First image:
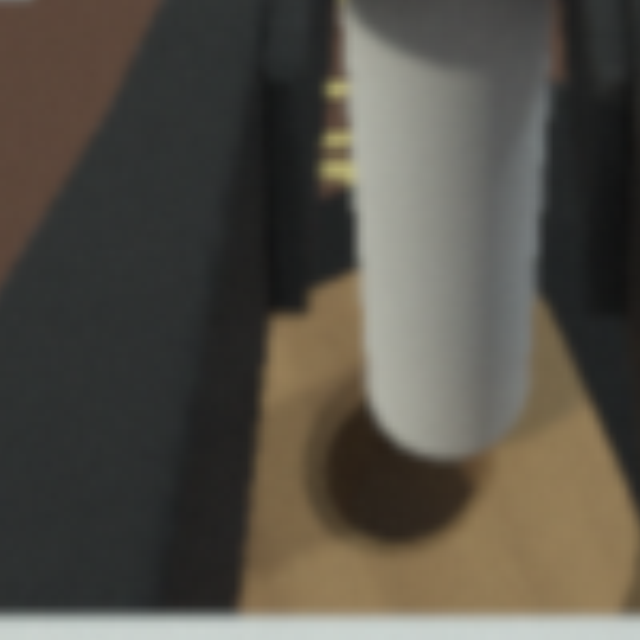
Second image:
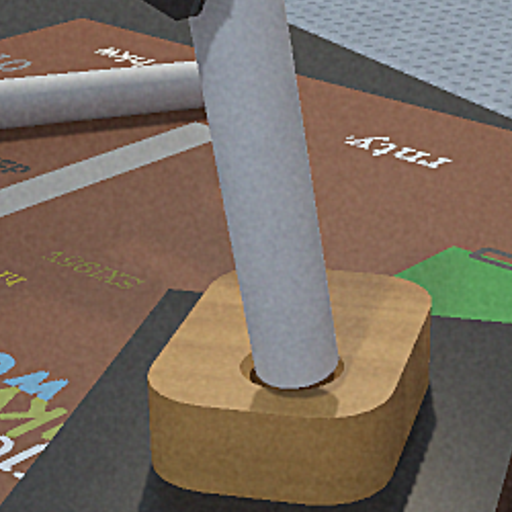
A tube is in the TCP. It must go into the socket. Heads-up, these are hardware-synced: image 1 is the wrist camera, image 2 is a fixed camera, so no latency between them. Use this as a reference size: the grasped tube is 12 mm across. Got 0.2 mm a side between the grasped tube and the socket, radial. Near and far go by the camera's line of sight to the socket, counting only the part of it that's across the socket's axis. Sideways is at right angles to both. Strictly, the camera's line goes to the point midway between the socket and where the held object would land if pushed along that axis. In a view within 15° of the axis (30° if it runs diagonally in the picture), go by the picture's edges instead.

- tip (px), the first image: [447, 380]
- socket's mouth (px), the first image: [399, 456]
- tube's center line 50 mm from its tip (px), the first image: [447, 36]
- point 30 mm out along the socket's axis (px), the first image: [291, 288]
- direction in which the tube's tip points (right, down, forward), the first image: [0.00, 0.60, 0.80]
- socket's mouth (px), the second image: [292, 366]
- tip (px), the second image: [296, 362]
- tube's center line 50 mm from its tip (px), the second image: [242, 46]
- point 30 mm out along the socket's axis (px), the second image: [290, 173]
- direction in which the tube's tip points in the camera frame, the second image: [0.10, 0.80, 0.59]
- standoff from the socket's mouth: 3.8 mm
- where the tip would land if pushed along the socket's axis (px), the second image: [297, 385]
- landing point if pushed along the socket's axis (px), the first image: [458, 400]
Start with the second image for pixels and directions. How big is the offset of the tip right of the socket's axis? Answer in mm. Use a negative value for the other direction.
0.7
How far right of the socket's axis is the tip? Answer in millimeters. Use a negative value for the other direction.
0.7
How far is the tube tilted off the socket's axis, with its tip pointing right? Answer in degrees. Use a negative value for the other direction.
7
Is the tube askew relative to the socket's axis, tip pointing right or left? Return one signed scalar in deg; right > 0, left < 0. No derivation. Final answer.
7
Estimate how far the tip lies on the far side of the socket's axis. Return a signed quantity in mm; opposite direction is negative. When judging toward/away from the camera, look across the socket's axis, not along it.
-6.2
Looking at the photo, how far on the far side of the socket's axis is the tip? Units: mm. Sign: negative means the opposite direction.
-6.2
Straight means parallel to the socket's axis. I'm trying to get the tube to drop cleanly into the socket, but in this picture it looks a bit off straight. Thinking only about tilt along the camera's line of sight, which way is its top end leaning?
Toward the camera
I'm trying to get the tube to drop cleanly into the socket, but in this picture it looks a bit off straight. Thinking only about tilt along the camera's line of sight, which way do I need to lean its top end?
Away from the camera
